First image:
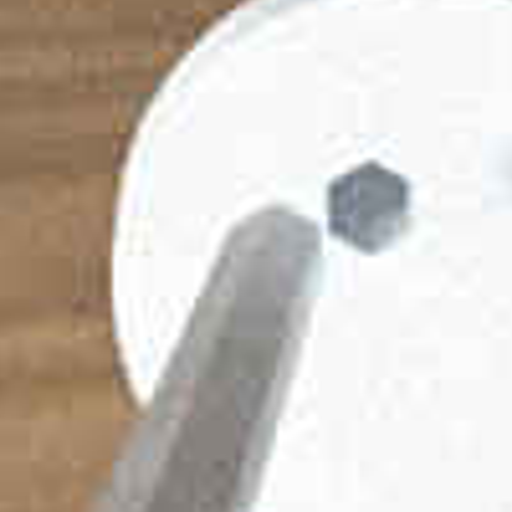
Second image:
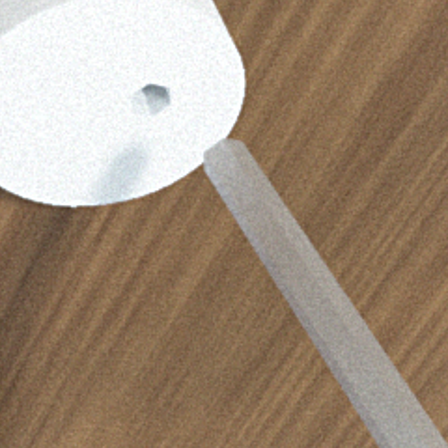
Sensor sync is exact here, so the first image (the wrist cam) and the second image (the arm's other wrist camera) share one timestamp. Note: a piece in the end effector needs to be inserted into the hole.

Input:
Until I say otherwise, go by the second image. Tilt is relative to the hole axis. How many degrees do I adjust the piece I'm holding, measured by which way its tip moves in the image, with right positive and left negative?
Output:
7°
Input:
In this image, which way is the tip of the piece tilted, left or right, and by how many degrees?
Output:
Left, 7 degrees
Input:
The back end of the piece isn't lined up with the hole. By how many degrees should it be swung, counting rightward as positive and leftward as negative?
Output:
-7°
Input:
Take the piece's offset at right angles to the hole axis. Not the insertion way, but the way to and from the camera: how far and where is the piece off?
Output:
2.9 mm too close to the camera
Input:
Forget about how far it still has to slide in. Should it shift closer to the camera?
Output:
No
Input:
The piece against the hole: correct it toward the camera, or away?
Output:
away
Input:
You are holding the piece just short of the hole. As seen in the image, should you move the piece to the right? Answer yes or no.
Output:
No
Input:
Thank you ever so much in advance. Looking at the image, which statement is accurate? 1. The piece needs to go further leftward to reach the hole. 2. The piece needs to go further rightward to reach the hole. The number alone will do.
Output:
1
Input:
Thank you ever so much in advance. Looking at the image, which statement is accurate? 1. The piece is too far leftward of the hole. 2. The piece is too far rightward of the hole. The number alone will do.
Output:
2
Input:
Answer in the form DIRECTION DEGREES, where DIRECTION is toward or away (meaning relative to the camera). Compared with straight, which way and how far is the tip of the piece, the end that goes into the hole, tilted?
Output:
away 2
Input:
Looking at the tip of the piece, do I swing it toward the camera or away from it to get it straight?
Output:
Toward
